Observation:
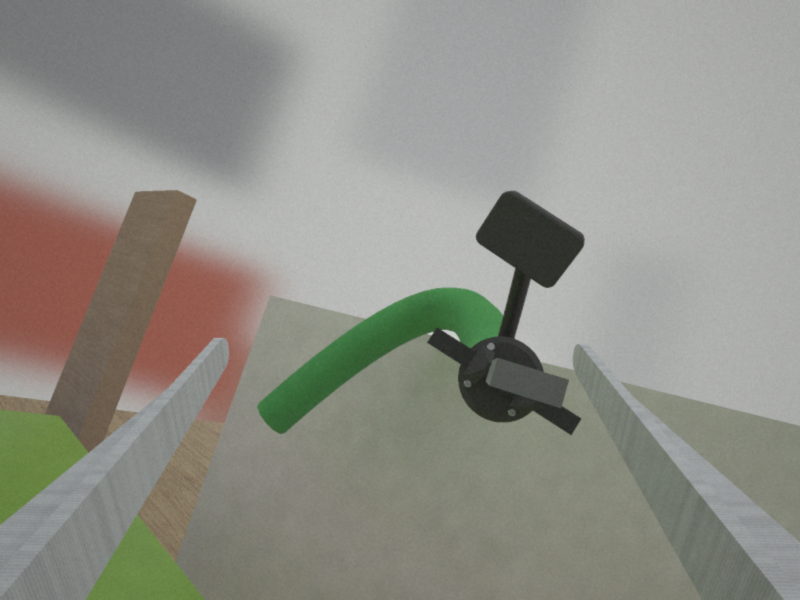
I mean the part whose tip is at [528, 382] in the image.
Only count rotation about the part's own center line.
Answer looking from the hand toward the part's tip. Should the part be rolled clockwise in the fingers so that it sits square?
No

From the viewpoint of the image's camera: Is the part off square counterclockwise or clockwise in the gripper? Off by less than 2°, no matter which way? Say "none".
Counterclockwise
